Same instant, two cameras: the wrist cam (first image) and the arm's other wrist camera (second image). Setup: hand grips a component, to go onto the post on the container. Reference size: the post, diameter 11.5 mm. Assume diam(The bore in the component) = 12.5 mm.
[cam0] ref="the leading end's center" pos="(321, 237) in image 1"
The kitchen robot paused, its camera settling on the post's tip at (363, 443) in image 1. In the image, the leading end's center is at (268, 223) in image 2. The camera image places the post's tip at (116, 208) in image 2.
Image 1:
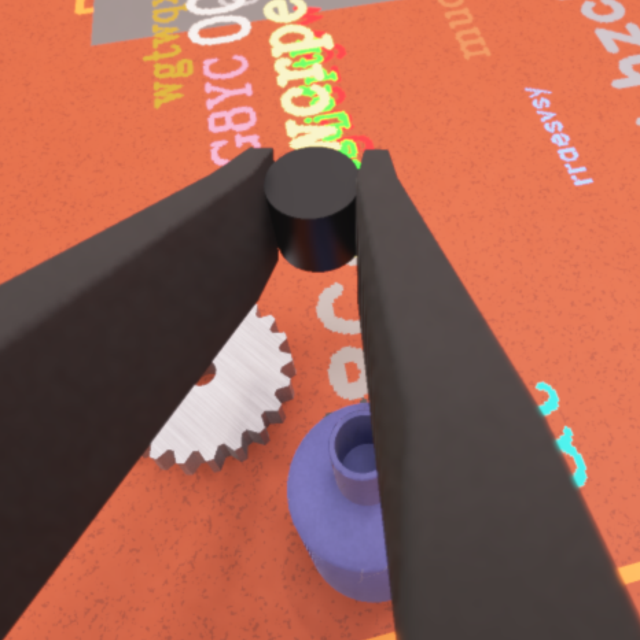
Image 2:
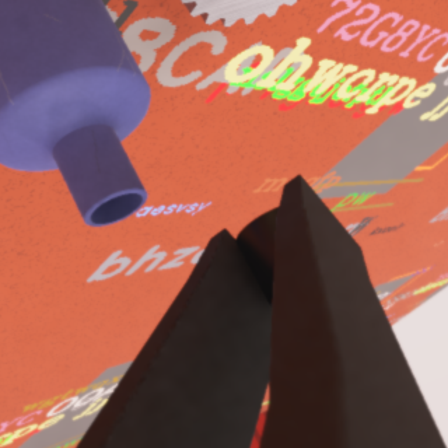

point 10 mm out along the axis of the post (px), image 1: (360, 419)
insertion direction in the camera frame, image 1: [0.01, 0.62, 0.78]
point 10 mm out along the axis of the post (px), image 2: (141, 257)
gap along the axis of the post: 6.5 mm
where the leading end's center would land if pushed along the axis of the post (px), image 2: (254, 198)
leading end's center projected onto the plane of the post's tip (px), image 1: (324, 256)
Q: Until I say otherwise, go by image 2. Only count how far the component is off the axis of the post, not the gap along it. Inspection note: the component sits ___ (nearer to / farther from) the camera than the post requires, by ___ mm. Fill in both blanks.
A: Farther from, 28.7 mm
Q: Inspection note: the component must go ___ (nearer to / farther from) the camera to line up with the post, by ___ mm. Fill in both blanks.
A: Nearer to, 28.7 mm
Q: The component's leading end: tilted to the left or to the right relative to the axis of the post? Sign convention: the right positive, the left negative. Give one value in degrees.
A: 0.6
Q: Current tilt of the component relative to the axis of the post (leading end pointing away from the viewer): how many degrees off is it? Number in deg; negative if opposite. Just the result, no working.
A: -0.4
